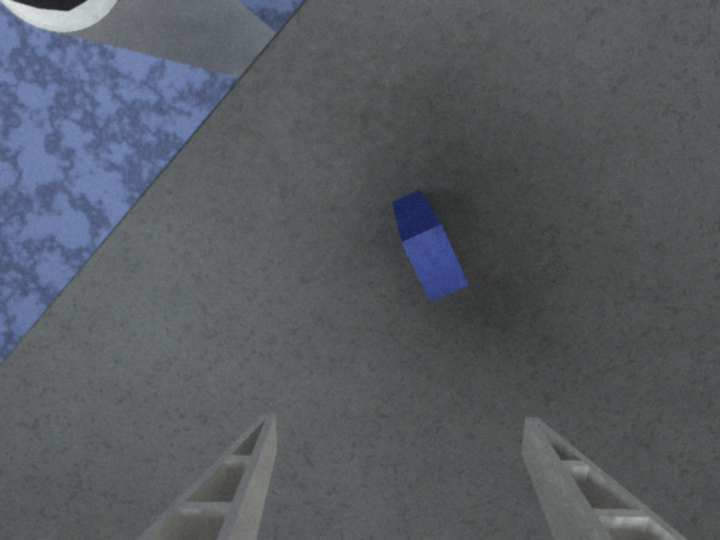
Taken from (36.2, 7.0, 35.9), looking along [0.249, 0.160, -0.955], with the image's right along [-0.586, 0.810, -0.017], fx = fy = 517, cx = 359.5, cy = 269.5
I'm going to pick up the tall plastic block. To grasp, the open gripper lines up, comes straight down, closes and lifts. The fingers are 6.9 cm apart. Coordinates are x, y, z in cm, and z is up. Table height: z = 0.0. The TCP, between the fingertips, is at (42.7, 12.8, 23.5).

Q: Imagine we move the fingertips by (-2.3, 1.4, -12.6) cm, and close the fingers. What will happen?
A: It's held firmly, and lifts cleanly.

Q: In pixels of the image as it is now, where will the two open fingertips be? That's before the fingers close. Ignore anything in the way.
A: (367, 267) and (504, 269)

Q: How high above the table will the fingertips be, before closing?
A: 10.9 cm

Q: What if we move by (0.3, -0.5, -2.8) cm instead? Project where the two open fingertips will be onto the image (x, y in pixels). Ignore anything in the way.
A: (272, 378) and (481, 381)

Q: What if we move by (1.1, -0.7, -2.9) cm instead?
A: (256, 392) and (461, 395)
